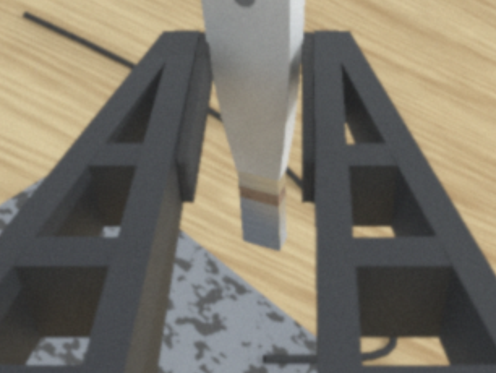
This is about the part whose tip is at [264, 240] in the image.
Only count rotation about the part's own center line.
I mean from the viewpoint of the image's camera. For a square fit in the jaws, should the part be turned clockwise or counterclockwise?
counterclockwise

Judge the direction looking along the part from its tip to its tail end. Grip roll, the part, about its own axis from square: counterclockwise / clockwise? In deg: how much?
19° counterclockwise

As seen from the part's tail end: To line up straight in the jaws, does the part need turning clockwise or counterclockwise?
counterclockwise

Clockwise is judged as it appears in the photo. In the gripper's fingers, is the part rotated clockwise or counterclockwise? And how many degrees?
19° clockwise
